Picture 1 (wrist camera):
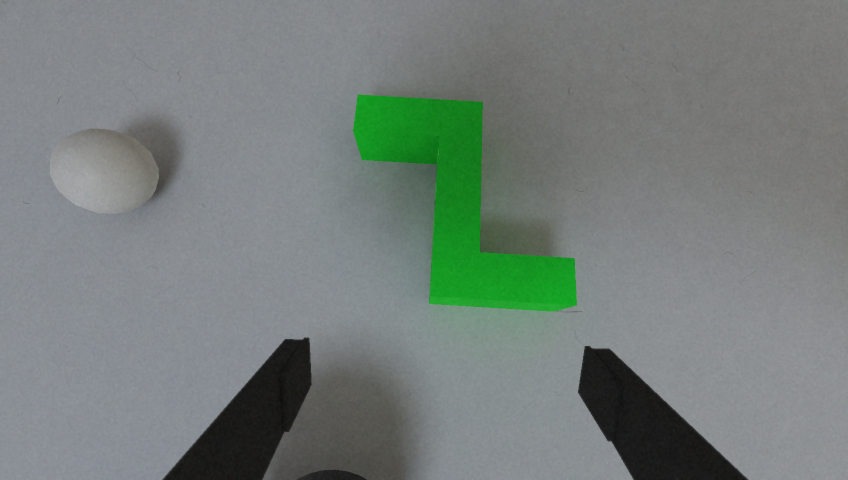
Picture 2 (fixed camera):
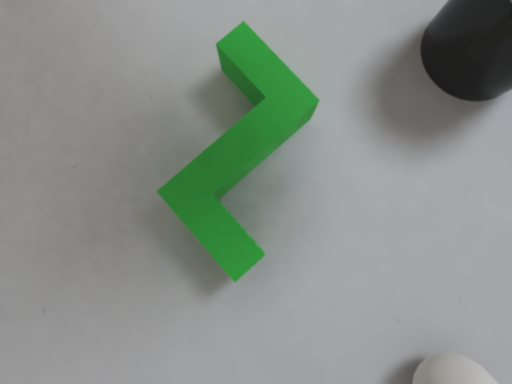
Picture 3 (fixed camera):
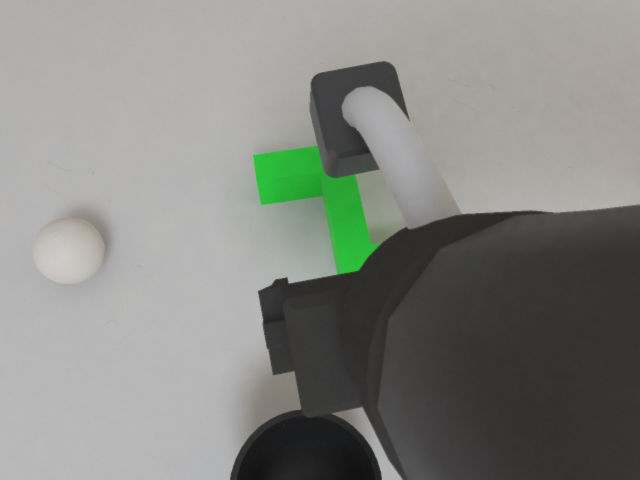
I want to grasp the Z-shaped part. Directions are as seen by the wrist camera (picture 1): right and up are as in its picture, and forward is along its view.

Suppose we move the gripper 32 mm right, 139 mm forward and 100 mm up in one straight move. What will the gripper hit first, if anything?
The Z-shaped part

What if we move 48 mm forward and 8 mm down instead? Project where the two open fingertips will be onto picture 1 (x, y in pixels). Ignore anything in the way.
(344, 344) and (534, 350)

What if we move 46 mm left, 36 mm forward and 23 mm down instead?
(222, 391) and (427, 397)

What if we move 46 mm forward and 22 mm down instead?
(343, 379) and (535, 385)
